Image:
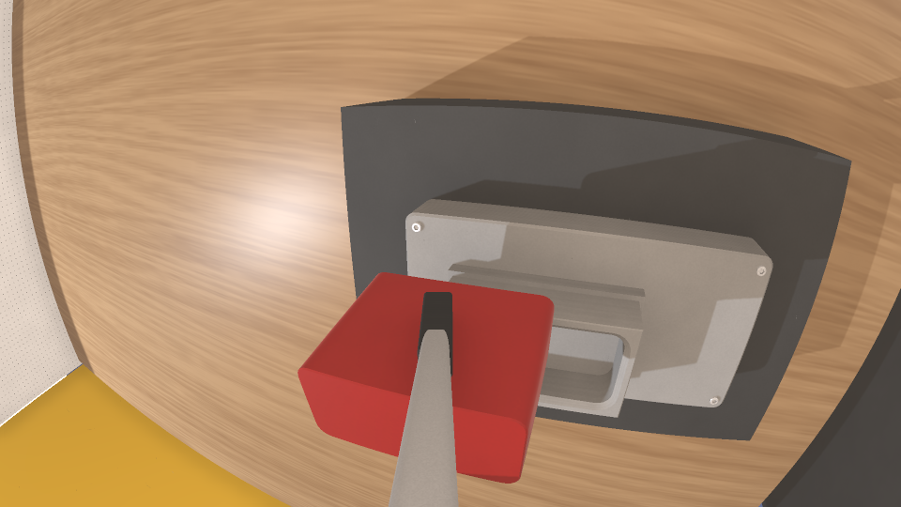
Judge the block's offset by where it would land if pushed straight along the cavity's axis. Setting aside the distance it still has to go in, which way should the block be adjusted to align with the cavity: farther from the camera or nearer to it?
Farther

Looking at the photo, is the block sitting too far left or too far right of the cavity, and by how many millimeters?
Too far left, 28.0 mm

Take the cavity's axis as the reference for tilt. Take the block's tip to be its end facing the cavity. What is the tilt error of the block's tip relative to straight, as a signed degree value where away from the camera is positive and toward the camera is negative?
-6.2°

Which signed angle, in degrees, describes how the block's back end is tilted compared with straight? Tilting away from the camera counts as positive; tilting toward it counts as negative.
+6.2°
